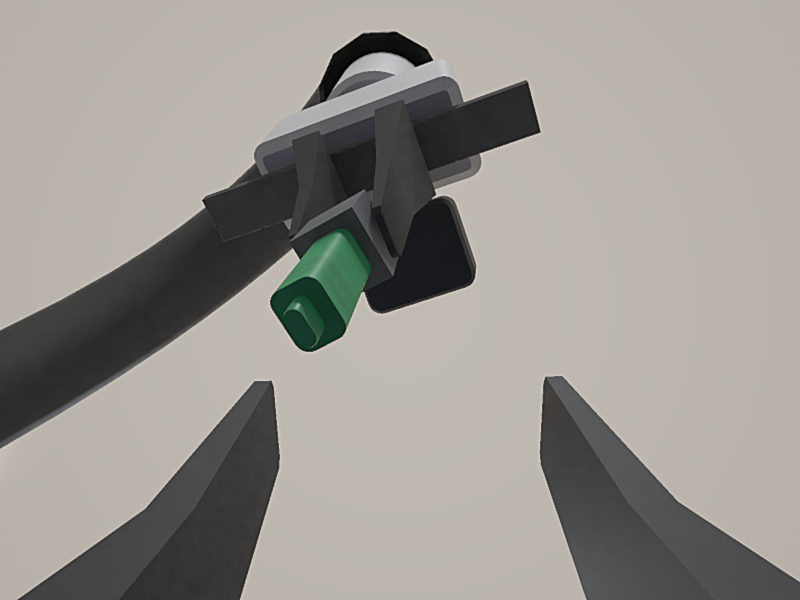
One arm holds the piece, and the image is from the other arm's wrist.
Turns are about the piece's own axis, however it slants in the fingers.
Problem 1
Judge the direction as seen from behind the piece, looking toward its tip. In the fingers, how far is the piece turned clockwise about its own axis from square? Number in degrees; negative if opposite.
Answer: 10

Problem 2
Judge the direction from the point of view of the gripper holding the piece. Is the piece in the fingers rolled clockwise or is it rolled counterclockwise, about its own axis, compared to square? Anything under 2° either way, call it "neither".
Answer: Clockwise

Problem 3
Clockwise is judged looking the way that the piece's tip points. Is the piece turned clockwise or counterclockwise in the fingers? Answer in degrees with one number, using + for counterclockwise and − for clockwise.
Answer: -10

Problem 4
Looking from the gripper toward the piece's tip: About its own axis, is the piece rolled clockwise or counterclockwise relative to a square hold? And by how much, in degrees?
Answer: Clockwise, 10°
